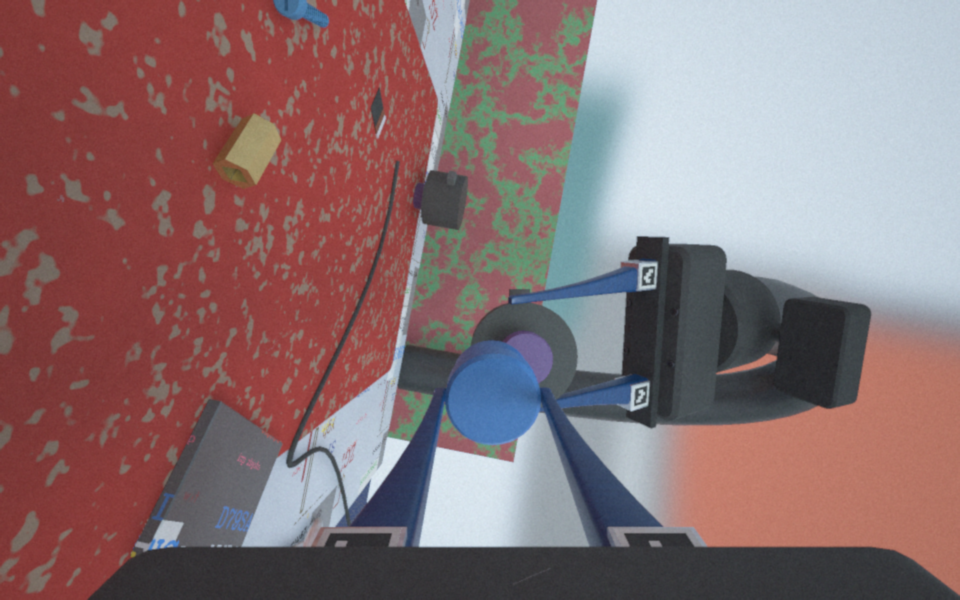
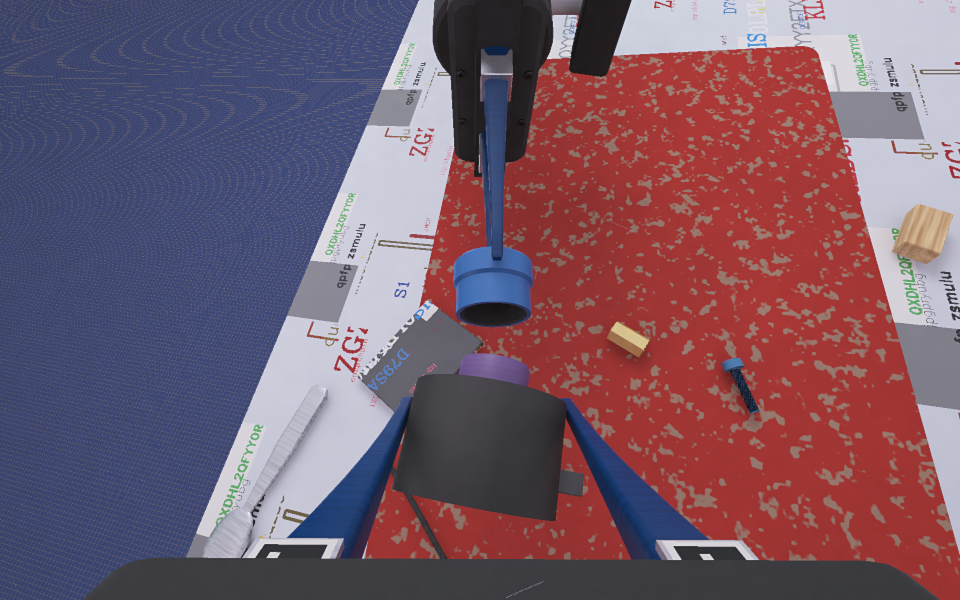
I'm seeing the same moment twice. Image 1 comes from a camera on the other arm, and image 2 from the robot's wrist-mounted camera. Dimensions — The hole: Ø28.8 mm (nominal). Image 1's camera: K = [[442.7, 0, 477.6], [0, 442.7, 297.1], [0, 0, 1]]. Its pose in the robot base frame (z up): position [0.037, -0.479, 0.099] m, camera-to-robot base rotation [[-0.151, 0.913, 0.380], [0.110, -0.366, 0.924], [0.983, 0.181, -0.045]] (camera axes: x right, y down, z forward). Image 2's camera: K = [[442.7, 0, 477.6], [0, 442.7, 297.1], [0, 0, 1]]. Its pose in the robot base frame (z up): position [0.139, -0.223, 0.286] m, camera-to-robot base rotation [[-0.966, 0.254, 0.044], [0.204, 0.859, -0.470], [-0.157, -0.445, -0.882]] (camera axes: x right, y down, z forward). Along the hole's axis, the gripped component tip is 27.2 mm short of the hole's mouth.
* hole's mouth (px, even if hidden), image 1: (491, 378)
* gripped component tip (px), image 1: (525, 359)
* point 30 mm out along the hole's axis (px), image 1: (489, 357)
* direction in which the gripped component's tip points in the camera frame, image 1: [-0.01, 0.00, -1.00]
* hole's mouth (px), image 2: (493, 315)
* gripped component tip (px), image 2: (495, 363)
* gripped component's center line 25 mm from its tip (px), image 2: (485, 428)
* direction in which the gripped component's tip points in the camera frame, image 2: [0.17, -0.91, 0.38]
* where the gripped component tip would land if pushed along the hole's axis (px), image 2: (495, 300)
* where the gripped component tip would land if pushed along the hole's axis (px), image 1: (532, 378)
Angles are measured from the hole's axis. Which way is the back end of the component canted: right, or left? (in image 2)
It's canted left.
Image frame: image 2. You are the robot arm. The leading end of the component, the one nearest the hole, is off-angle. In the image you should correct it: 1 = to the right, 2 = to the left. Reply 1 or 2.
2
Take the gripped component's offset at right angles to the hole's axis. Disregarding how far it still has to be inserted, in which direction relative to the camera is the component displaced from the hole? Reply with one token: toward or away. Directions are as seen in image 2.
toward
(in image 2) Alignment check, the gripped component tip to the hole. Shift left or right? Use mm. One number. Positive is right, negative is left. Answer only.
-0.8
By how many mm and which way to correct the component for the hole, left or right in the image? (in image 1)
17.9 mm left
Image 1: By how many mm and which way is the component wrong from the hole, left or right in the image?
17.9 mm right
